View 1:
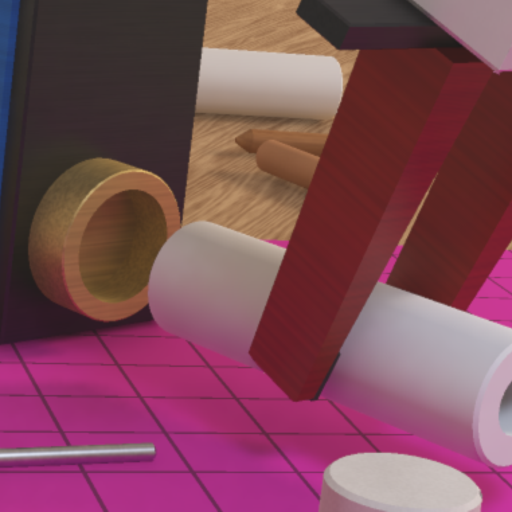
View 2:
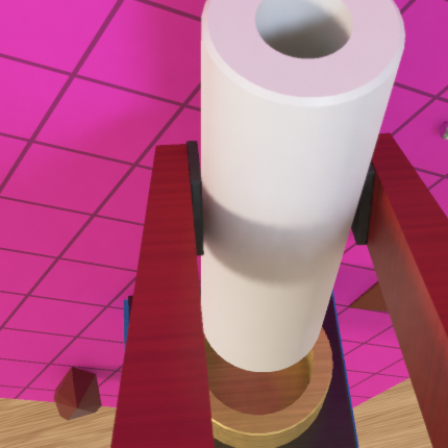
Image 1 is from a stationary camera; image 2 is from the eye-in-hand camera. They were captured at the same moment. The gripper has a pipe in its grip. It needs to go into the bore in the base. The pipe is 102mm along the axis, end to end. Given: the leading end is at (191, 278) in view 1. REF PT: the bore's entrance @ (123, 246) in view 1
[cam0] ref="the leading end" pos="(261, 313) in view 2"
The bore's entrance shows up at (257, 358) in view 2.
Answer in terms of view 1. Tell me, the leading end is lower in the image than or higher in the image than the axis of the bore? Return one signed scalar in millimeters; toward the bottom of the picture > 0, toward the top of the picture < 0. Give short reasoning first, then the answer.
Leading end at (191, 278), bore at (123, 246)
Gap along the axis ≈ 25.6 mm
Pushed straight in, it lands at (123, 251)
Its miss has a component of 5.3 px toward the bottom of the picture
Scale that way ≈ 3.92 px/mm
Offset = 5.3 / 3.92 = 1.4 mm
=> +1.4
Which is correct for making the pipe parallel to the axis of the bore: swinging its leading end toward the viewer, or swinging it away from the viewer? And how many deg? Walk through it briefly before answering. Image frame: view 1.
Leading end at (191, 278)
50 mm back along its center line: (340, 335)
If it were straight, that would be at (340, 335)
The difference has a component of 0.0 px away from the viewer
At about 2.69 px/mm, that's 0.0 / 2.69 = 0.0 mm
Its back end leans asin(0.0 / 50) = 0° that way
=> 0°
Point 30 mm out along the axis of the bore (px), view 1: (204, 277)
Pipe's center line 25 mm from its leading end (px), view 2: (268, 266)
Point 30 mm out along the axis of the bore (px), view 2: (264, 311)
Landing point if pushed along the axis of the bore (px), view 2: (255, 353)
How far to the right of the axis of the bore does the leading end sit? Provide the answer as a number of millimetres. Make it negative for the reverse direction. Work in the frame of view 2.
-0.5
